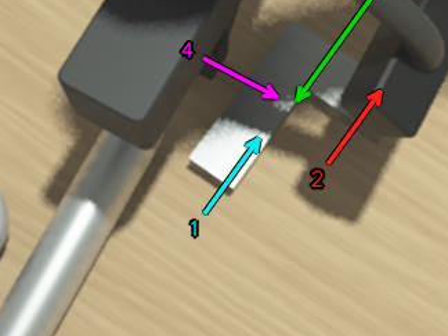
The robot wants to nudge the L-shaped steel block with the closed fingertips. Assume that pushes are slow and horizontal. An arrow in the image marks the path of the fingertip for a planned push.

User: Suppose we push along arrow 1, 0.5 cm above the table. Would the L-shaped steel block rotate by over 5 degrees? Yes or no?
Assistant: No
